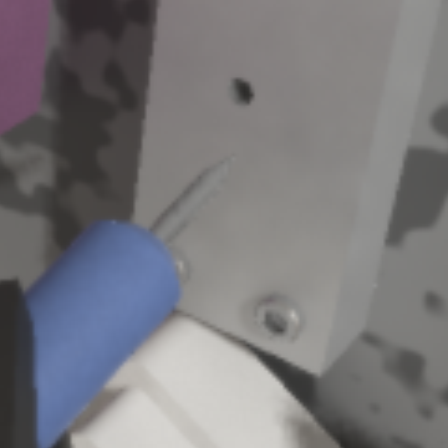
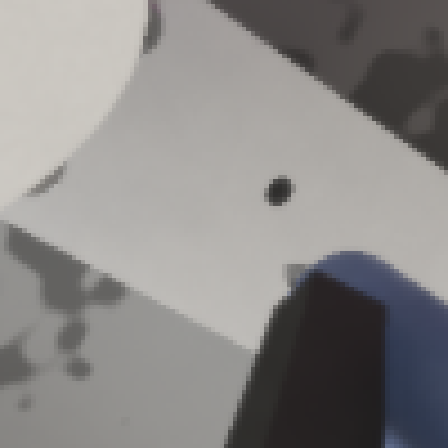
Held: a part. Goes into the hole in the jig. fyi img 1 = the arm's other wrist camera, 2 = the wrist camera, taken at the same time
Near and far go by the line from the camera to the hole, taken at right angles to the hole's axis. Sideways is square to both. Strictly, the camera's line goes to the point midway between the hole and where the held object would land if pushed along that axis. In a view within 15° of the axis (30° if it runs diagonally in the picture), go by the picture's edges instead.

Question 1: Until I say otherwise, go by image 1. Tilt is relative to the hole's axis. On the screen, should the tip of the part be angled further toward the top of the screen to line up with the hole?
No

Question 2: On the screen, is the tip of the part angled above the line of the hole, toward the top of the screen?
Yes

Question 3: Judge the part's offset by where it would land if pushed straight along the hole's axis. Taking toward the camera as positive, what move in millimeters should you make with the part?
-1 mm

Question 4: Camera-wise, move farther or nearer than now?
Farther

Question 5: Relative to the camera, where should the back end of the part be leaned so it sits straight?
Toward the camera

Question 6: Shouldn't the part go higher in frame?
Yes

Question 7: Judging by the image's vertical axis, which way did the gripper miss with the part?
Down
